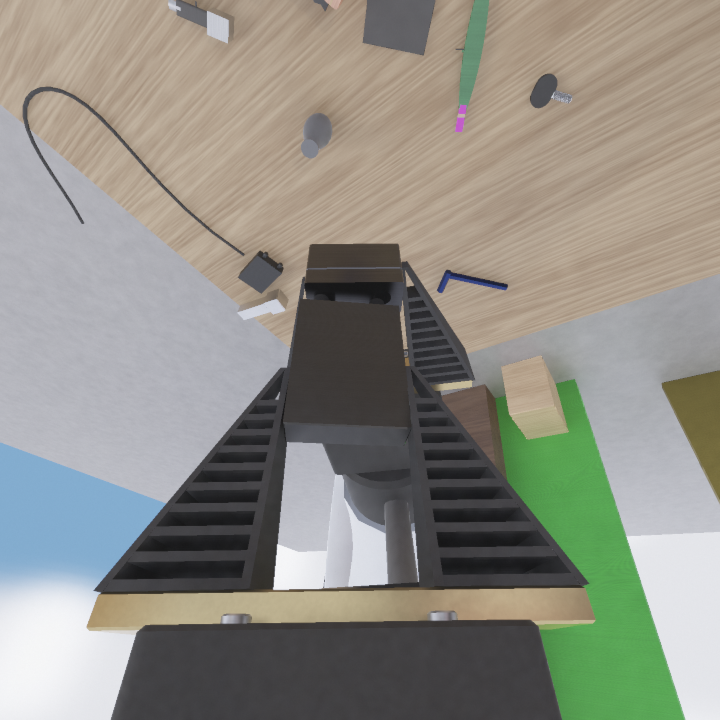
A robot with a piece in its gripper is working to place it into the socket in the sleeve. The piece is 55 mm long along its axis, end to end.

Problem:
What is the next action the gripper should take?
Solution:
Twist the piece 6° counterclockwise, as seen from its tail end. Shift the piece 2.0 mm right and 1.1 mm closer to the camera. Then guide it straight in.

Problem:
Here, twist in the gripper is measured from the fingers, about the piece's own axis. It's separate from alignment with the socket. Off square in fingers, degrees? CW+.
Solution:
+6°

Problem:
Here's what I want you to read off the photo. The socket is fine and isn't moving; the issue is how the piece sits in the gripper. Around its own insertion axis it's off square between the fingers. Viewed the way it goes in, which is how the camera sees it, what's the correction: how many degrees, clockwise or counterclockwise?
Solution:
6 degrees counterclockwise
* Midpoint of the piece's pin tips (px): (349, 300)
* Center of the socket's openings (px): (354, 298)
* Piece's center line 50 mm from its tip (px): (347, 421)
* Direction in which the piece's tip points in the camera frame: [-0.01, -0.78, 0.63]

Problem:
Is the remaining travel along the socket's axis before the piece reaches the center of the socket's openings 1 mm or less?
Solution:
Yes
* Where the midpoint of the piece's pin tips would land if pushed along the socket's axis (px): (349, 300)
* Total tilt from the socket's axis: 0°
